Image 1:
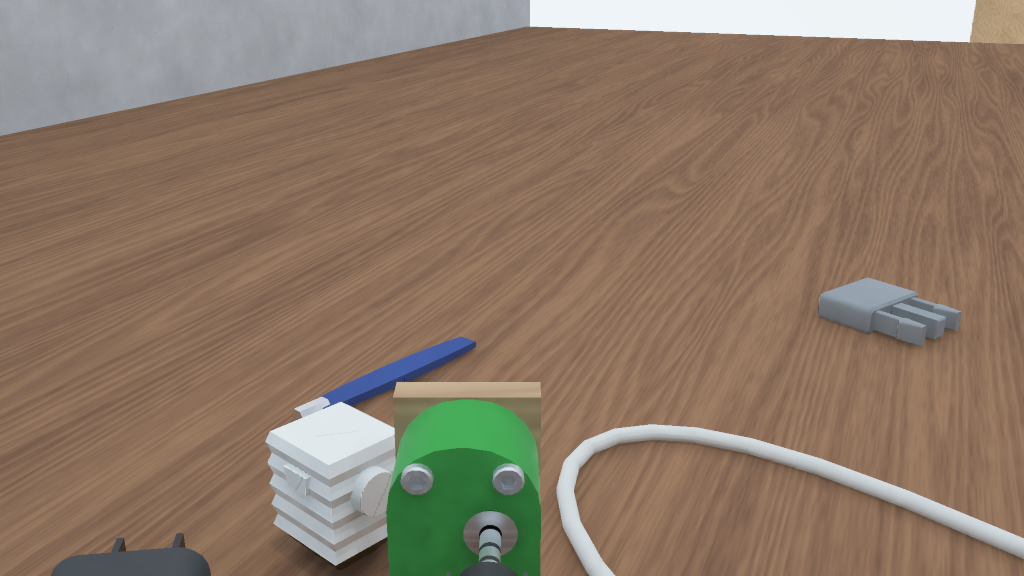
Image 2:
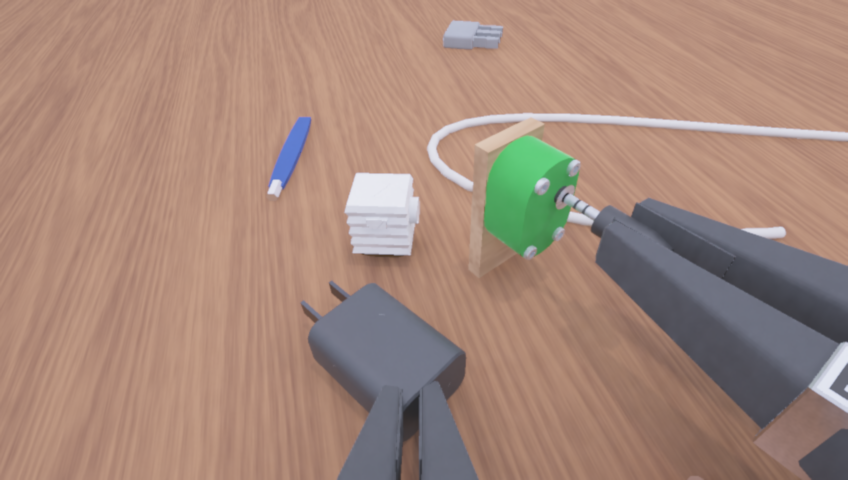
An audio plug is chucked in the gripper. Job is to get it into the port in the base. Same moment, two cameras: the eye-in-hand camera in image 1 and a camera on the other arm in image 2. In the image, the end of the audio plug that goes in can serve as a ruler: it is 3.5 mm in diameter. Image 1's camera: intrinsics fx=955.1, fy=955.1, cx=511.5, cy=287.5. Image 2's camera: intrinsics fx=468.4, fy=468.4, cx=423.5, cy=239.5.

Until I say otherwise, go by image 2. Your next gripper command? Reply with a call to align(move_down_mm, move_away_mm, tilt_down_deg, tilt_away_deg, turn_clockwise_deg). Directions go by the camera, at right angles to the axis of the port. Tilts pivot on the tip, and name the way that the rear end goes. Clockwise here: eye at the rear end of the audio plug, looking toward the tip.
align(0.0, 0.0, 0, 0, 0)
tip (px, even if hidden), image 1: x=490, y=536
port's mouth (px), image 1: x=490, y=534
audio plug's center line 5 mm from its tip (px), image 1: x=489, y=554
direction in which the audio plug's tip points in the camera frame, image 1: [0.00, -0.35, 0.94]
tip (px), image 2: x=566, y=198
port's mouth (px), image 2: x=565, y=197
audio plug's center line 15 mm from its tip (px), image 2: x=604, y=220
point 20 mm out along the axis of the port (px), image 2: x=616, y=228
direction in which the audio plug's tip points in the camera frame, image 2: [-0.62, -0.53, 0.58]
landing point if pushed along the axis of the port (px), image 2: x=565, y=197
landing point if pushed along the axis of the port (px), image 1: x=490, y=534
